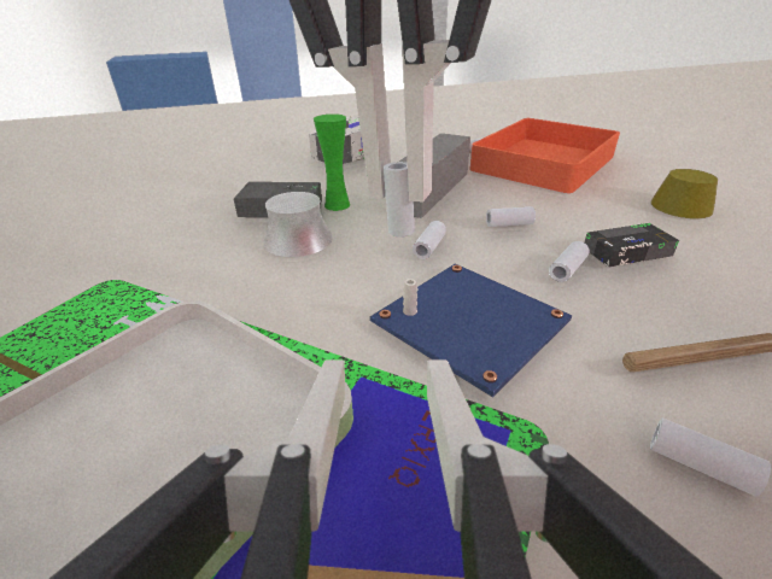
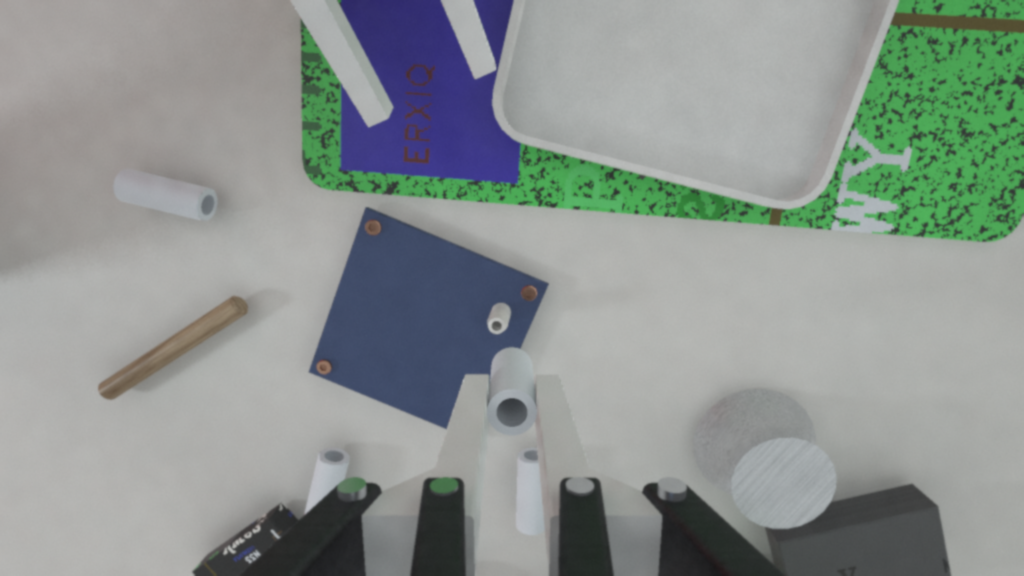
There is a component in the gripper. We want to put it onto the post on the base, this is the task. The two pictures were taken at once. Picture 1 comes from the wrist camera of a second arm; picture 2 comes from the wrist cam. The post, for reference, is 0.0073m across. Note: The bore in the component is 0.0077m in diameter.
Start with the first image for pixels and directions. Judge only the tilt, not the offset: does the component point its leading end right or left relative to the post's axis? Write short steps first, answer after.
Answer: Leading end at x=401, y=231
30 mm back along its center line: x=397, y=168
If it were straight, that would be at x=401, y=168
The difference has a component of 4.3 px left
At about 2.33 px/mm, that's 4.3 / 2.33 = 1.8 mm
Its back end leans asin(1.8 / 30) = 3° that way, so its leading end points right
Answer: Right

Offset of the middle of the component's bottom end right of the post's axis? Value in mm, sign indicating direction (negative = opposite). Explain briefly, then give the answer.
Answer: Leading end at x=401, y=231, post at x=410, y=282
Gap along the axis ≈ 23.4 mm
Pushed straight on, it lands at x=401, y=273
Its miss has a component of 9.2 px left
Scale that way ≈ 2.04 px/mm
Offset = 9.2 / 2.04 = 4.5 mm
Answer: -4.5

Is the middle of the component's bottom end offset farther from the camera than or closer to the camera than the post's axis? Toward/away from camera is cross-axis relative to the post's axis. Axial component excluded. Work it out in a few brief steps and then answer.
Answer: The first image: leading end at x=401, y=231, post at x=410, y=282
The second image: leading end at x=511, y=366, post at x=496, y=325
Let g be the gap along the axis, d the offset away from the first image's camera, and s the offset to the right in the first image
s ≈ -4.5 mm
In the first image it looks 23.6 mm out along the axis: 0.83 g + 0.56 d + 0.01 s = 23.6
In the second image it looks 8.2 mm across the axis (right is positive): 0.61 d - 0.79 s = 8.2
Solving: g = 23.4 mm, d = 7.6 mm
Answer: Farther

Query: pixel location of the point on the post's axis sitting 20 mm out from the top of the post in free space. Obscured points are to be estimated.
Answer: x=411, y=245

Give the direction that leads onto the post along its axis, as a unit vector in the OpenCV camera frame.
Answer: [0.02, 0.82, 0.57]

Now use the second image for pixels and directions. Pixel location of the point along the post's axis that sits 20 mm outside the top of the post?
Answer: x=490, y=344

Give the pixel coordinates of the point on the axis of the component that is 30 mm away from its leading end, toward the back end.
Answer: x=511, y=411

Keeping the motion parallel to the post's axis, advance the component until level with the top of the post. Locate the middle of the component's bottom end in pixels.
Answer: x=516, y=342

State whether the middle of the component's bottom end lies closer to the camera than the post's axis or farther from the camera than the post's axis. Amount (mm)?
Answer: Farther, 3.8 mm

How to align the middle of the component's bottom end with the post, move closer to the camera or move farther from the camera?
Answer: Closer
